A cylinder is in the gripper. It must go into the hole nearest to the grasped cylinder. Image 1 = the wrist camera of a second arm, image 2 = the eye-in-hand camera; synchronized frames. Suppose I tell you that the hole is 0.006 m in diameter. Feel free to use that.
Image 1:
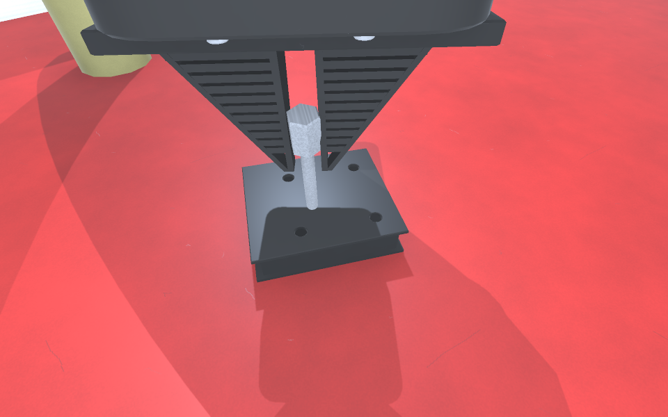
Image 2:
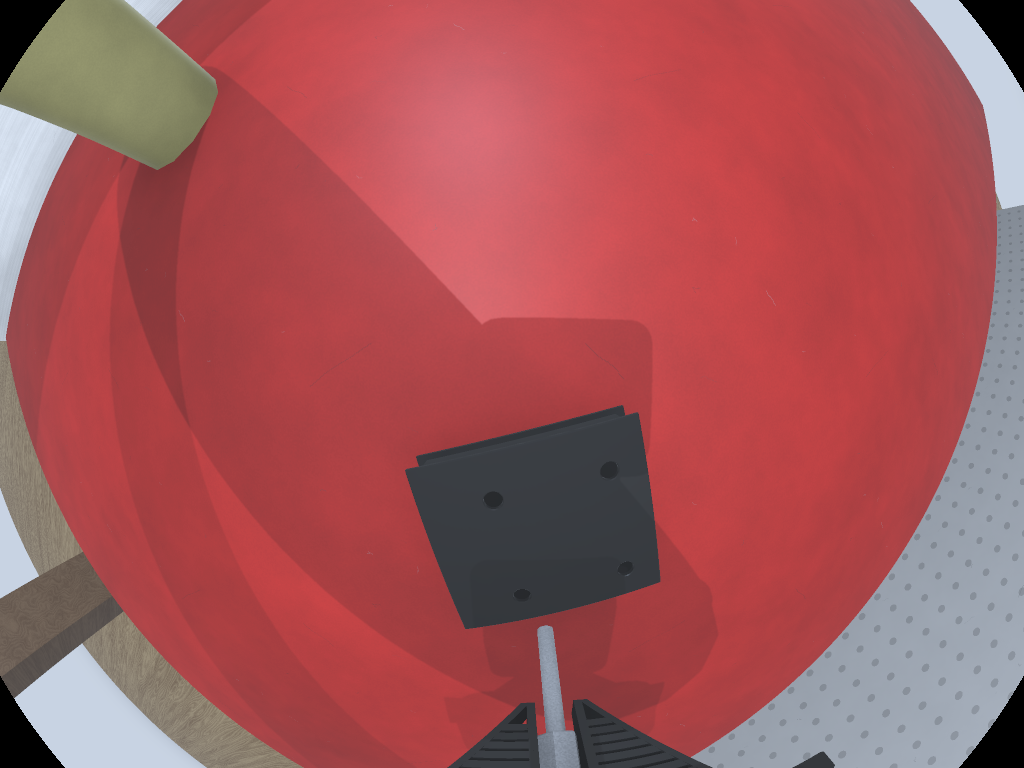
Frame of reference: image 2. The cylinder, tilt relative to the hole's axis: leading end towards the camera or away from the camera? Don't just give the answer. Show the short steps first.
If it were straight, the cylinder would be seen about 44° from end-on
It's seen about 55° from end-on
Its back end leans 55 - 44 = 11° away from the camera, so its leading end points towards the camera
Final answer: Towards
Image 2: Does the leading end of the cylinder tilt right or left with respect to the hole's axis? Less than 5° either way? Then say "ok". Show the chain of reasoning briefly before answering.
Leading end at (545, 629)
30 mm back along its center line: (554, 714)
If it were straight, that would be at (556, 704)
The difference has a component of 2.7 px left
At about 4.01 px/mm, that's 2.7 / 4.01 = 0.7 mm
Its back end leans asin(0.7 / 30) = 1° that way, so its leading end points right
Final answer: ok
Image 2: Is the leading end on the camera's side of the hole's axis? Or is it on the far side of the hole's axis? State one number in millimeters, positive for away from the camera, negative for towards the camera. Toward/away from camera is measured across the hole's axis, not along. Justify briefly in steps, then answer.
Image 2: leading end at (545, 629), hole at (522, 595)
Image 1: leading end at (312, 205), hole at (300, 231)
Let g be the gap along the axis, d the offset away from image 2's camera, and s the offset to the right in image 2
s ≈ 6.2 mm
In image 2 it looks 11.8 mm out along the axis: 0.62 g + 0.78 d - 0.03 s = 11.8
In image 1 it looks 10.7 mm out along the axis: 0.63 g - 0.77 d - 0.04 s = 10.7
Solving: g = 18.3 mm, d = 0.8 mm
Final answer: +0.8
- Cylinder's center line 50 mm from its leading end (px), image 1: (303, 117)
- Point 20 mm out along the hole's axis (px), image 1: (297, 202)
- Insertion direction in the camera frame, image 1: [0.00, 0.68, 0.73]
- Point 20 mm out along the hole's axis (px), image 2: (525, 633)
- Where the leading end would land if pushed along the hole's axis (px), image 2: (540, 595)
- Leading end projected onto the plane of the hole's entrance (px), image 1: (314, 231)
